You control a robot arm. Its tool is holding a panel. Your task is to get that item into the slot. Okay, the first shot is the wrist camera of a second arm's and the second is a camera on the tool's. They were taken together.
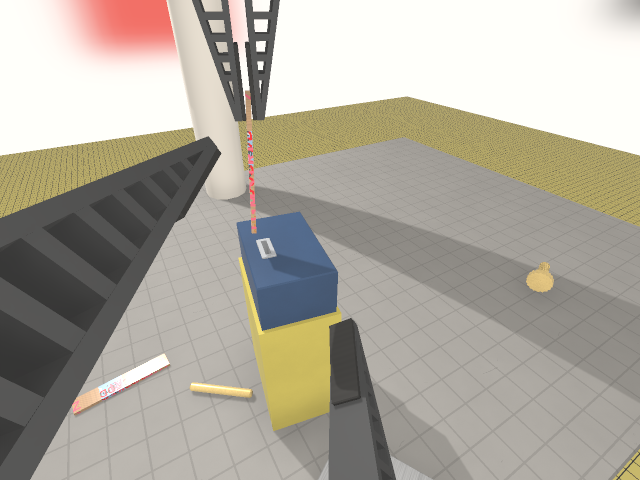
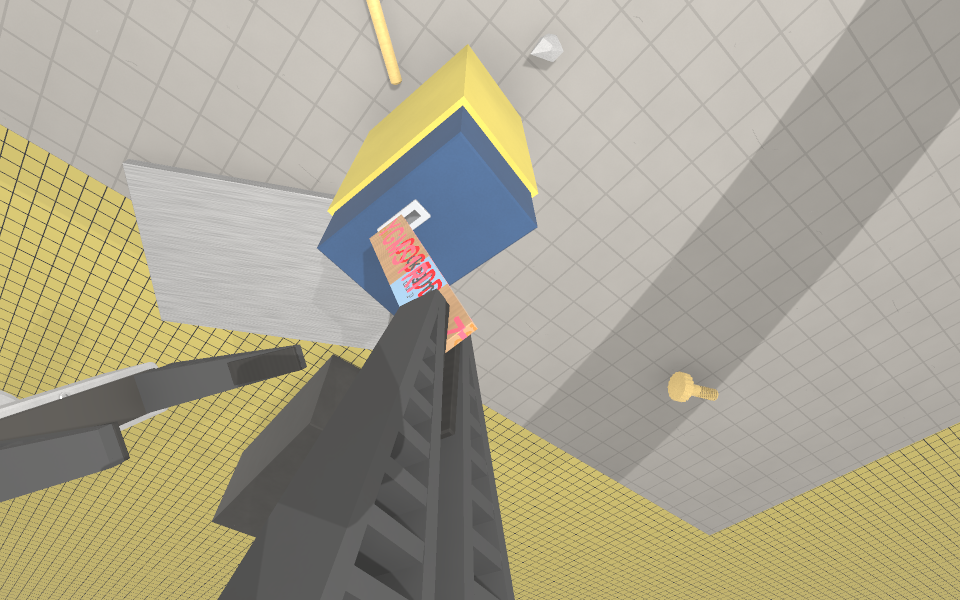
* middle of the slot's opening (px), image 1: (265, 247)
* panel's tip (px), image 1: (253, 231)
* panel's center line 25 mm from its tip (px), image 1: (252, 193)
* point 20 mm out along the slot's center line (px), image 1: (263, 222)
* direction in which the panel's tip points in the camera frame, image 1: [0.00, 0.97, 0.24]
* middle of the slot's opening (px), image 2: (403, 223)
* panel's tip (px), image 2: (387, 228)
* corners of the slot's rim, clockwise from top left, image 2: (385, 231), (414, 209), (421, 216), (392, 237)
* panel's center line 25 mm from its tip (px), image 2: (400, 253)
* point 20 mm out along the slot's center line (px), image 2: (397, 247)
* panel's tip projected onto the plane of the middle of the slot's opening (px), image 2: (392, 212)
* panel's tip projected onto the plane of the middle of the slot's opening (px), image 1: (256, 248)
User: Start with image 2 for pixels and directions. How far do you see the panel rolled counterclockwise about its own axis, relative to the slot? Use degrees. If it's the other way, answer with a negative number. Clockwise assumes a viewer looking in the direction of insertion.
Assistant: -8
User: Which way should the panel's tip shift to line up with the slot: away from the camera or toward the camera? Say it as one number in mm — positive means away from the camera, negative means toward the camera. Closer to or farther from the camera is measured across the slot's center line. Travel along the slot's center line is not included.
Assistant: 3.8
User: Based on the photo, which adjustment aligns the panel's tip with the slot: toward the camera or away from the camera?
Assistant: away
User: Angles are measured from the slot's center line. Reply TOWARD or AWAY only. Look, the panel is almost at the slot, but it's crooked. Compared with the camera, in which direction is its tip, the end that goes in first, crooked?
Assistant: AWAY
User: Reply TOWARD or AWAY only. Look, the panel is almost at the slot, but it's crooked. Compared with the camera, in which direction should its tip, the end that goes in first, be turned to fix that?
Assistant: TOWARD
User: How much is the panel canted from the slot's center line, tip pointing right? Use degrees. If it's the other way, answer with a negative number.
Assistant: -16
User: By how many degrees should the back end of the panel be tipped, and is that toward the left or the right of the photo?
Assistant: 16°, toward the left.
